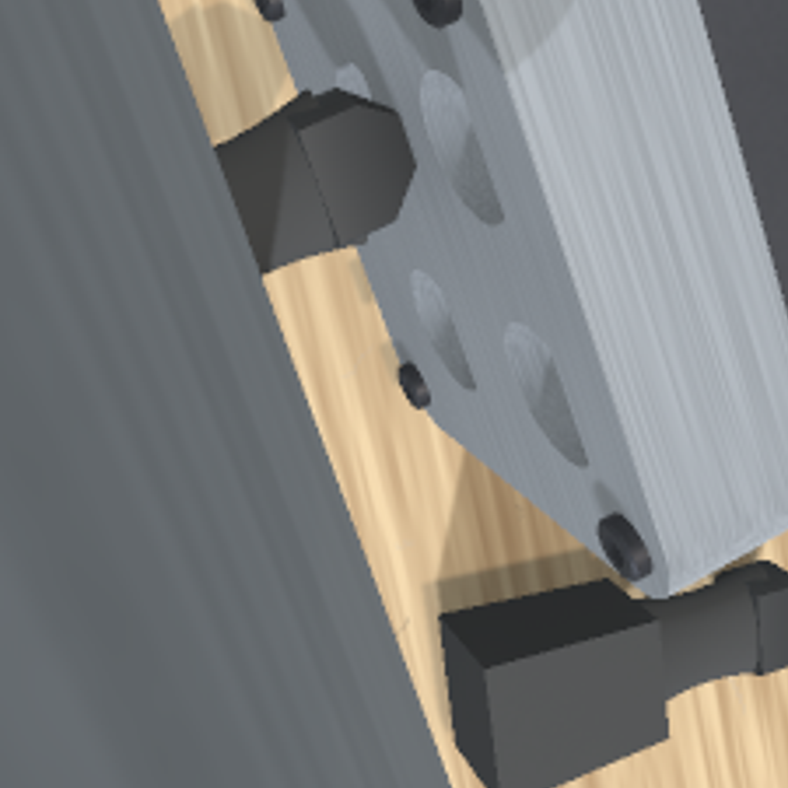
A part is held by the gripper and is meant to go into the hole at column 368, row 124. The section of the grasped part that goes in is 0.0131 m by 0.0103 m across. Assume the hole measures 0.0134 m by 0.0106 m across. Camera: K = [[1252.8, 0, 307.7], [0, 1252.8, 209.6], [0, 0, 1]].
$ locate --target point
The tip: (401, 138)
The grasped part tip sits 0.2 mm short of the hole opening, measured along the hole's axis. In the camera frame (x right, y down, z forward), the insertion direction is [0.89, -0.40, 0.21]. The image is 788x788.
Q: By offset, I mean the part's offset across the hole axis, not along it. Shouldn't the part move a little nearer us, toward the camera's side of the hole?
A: No
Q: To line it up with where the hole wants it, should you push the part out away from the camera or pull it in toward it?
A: Push out
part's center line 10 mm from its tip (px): (301, 183)
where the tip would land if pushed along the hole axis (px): (402, 137)
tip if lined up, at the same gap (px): (367, 125)
